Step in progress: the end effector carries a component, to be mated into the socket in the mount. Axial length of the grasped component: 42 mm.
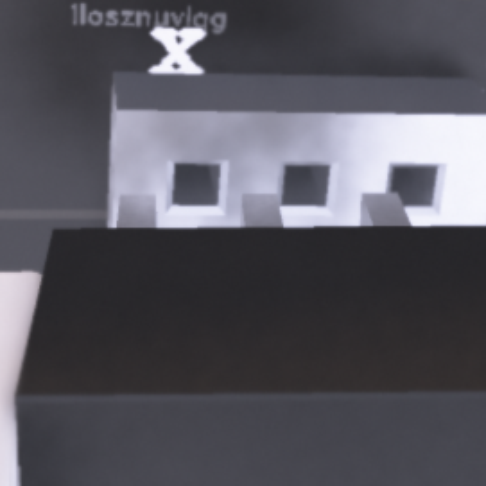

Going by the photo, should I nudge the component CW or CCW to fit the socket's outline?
Nudge it 3.2° CW.
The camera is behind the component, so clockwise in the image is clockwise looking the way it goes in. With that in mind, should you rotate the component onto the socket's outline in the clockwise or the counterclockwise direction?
Rotate it in the clockwise direction.
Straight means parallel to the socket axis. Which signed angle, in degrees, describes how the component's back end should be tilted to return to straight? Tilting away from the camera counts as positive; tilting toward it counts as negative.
+4.2°
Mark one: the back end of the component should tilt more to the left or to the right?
right
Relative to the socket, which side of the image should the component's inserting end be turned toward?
Left
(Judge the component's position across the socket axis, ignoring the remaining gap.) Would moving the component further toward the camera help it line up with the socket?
No
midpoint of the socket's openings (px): (302,237)
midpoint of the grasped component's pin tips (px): (257,264)
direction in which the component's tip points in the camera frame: [-0.01, -0.31, 0.95]
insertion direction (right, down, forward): [-0.09, -0.36, 0.93]
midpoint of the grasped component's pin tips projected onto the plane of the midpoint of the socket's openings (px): (245,220)
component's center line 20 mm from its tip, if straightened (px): (291,384)
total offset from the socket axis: 6.8 mm
